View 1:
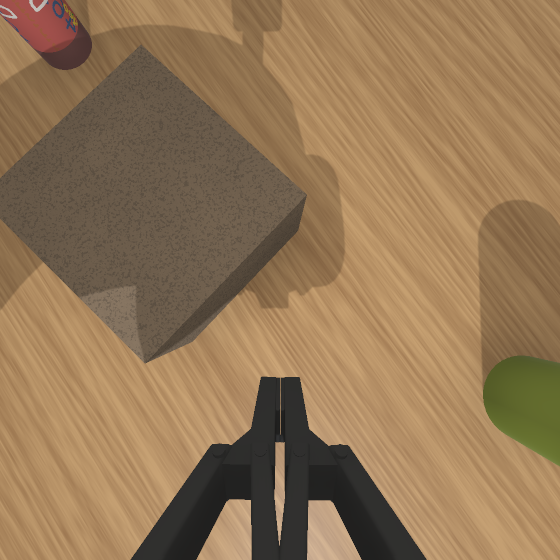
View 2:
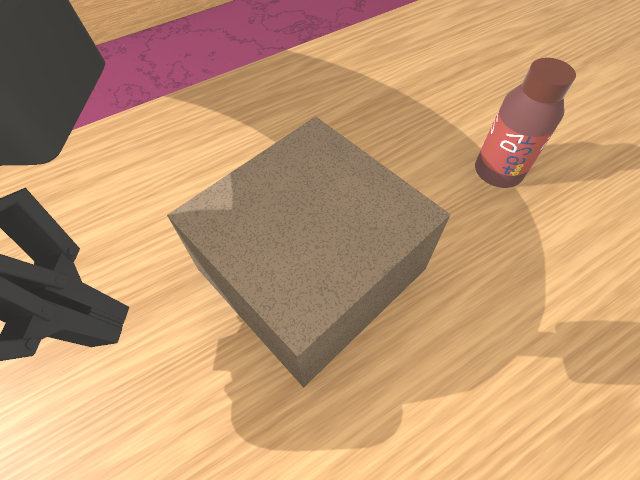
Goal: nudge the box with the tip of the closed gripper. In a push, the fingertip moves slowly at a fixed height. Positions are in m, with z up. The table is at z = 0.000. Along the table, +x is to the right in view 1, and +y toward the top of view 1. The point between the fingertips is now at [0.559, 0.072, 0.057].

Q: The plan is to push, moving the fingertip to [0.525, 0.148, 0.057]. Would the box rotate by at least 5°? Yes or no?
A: Yes

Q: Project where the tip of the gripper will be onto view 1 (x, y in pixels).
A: [216, 246]
